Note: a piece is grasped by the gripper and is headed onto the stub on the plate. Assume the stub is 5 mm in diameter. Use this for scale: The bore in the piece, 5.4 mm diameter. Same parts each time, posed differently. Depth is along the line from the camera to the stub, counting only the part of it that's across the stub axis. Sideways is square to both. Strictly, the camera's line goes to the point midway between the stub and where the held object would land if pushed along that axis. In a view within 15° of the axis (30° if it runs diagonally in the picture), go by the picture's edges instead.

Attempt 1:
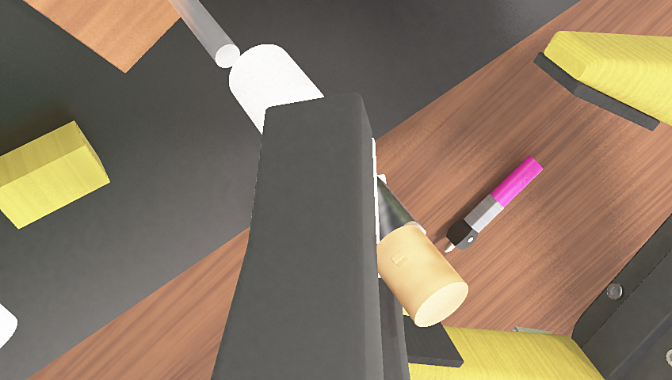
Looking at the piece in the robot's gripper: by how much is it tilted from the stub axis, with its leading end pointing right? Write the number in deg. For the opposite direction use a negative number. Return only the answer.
+1.0
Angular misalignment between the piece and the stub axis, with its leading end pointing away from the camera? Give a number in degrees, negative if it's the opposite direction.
-0.4

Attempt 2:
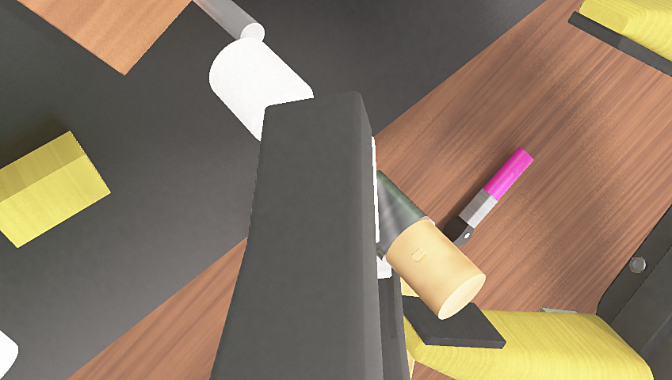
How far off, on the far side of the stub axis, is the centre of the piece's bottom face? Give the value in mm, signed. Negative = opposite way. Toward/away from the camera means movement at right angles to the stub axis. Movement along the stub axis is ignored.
-1.3
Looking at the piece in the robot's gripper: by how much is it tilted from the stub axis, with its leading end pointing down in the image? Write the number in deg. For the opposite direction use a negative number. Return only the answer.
-1.9
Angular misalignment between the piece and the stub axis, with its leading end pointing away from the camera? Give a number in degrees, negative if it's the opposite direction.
-6.6

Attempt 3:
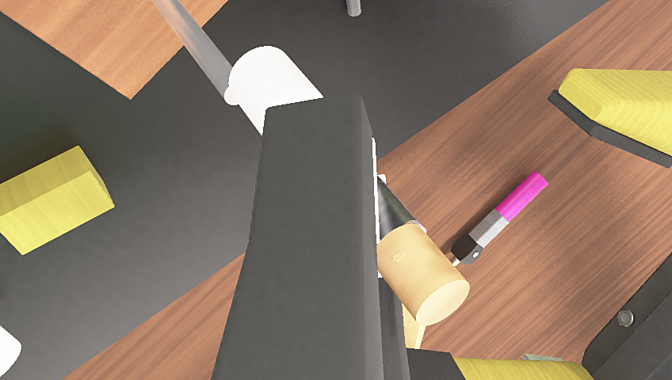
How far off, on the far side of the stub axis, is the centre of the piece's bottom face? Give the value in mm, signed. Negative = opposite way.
-1.9
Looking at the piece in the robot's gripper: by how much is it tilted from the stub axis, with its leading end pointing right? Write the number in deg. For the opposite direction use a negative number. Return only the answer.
+0.7
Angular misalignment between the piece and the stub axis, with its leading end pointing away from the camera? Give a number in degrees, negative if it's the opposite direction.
-0.1

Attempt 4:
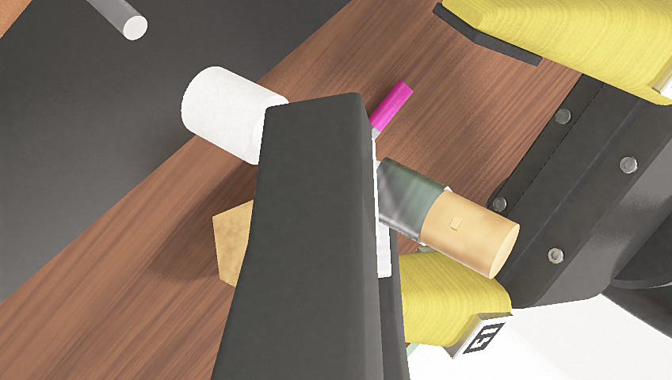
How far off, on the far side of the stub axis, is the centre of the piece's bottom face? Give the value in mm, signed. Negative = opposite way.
+1.6
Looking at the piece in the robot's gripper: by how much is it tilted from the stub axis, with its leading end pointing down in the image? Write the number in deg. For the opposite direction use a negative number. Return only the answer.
+12.7

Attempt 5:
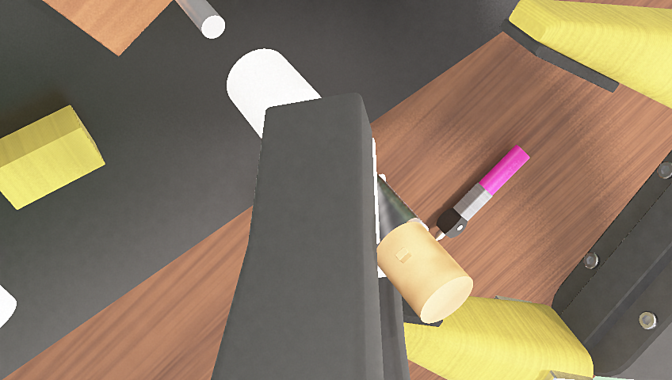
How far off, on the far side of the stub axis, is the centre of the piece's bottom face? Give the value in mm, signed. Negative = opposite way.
0.0
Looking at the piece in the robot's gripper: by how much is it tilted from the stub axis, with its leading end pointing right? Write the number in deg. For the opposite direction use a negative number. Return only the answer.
0.0
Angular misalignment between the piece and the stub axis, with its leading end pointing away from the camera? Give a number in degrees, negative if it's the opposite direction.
0.0

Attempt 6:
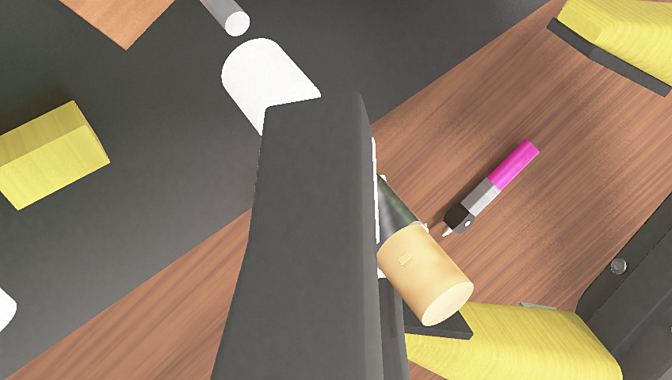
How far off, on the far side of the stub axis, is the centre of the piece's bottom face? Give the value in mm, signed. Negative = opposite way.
+1.2
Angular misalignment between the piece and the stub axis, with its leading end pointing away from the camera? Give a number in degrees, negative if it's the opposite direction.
-2.6

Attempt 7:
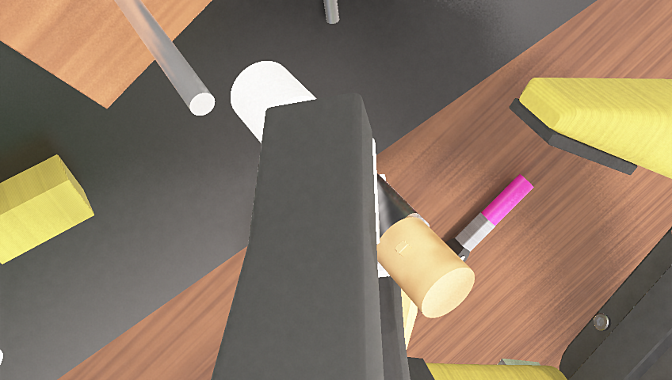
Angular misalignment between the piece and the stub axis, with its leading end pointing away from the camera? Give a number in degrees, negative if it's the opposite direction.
+4.0

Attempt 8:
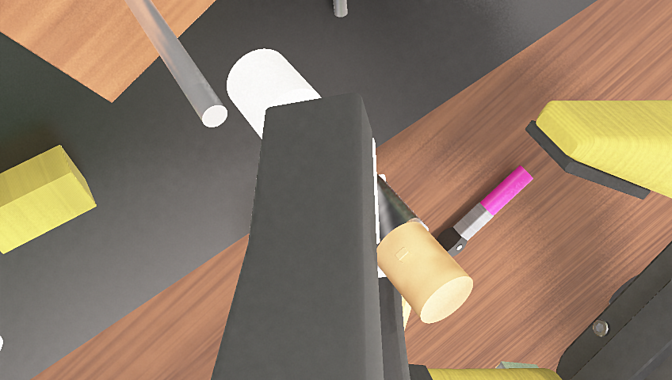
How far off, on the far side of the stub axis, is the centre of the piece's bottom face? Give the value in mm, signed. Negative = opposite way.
-2.5
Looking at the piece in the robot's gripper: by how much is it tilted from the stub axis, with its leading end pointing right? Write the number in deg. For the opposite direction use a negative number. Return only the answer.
-1.7
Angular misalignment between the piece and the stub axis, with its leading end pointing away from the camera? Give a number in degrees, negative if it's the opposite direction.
+2.5
